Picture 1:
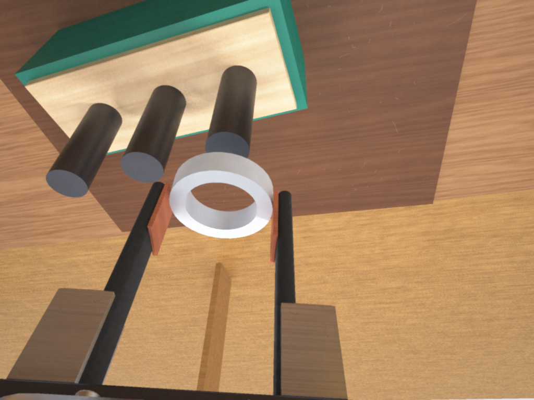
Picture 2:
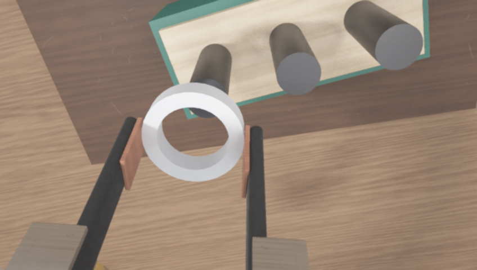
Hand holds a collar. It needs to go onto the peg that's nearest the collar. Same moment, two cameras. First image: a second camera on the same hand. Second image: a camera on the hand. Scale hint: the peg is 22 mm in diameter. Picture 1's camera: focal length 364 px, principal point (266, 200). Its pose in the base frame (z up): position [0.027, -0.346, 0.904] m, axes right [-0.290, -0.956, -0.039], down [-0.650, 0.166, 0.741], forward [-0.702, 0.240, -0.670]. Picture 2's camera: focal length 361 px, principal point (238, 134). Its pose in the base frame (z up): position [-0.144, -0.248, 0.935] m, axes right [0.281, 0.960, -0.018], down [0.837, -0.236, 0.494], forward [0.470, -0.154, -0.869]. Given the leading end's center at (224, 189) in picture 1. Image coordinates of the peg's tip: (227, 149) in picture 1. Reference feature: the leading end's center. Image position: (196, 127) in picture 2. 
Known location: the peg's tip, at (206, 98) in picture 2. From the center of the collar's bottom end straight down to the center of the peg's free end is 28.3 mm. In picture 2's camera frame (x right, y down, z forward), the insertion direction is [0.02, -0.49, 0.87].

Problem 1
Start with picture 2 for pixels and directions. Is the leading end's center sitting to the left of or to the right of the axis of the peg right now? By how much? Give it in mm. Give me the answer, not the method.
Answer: Left, 1.5 mm
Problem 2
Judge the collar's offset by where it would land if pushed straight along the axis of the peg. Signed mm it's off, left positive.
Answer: 1.5 mm
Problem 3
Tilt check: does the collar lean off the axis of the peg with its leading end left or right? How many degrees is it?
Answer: 0.0°
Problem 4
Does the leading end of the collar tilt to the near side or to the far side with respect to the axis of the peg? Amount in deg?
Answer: Far side, 0.2°
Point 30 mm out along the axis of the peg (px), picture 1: (219, 194)
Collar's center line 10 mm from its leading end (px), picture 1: (221, 206)
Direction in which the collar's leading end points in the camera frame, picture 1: [0.04, -0.74, 0.67]
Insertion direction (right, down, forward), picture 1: [0.04, -0.74, 0.67]
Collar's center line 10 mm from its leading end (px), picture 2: (193, 138)
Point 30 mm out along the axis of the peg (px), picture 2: (199, 126)
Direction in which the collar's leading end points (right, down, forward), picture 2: [0.02, -0.49, 0.87]
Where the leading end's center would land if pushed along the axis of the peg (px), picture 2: (202, 101)
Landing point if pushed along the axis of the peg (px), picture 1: (231, 147)
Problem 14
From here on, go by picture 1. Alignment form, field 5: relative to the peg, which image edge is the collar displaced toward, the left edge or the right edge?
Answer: Right edge
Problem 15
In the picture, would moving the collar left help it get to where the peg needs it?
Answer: Yes
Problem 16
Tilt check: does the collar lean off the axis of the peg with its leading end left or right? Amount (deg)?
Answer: 0.0°
